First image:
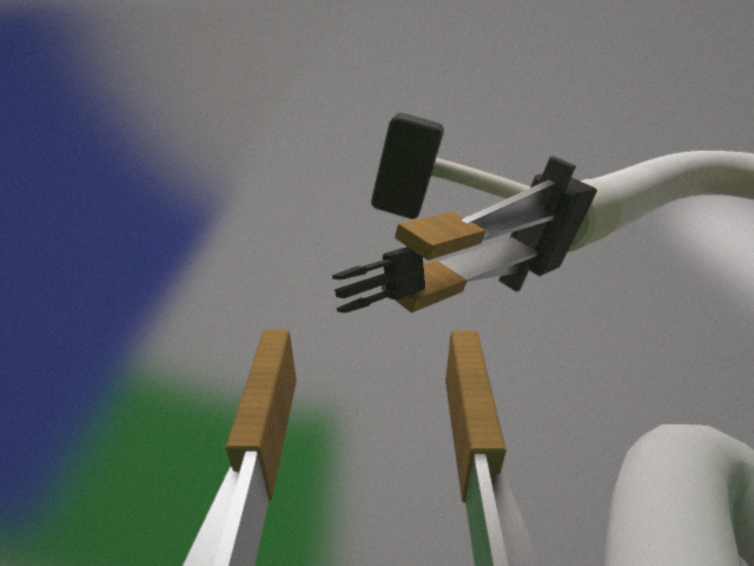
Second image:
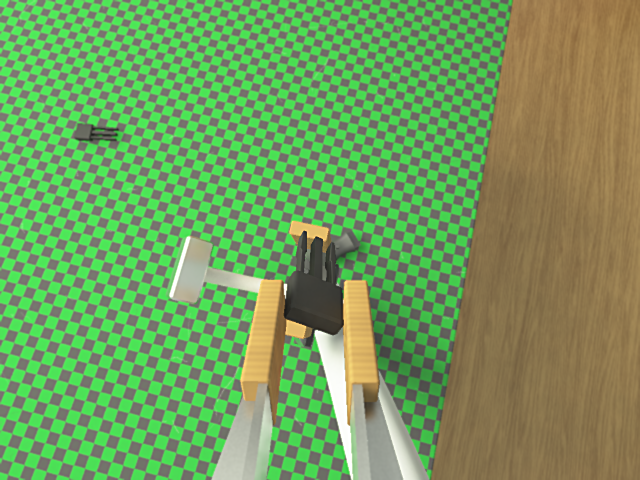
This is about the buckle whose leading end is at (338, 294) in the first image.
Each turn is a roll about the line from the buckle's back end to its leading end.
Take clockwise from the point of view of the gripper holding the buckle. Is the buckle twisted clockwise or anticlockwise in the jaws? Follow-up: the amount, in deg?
26° clockwise
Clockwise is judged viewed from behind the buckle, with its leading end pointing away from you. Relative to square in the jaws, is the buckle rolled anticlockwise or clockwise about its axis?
Clockwise
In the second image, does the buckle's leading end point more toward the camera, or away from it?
Away
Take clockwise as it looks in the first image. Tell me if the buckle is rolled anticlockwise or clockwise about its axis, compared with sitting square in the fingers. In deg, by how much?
26° anticlockwise
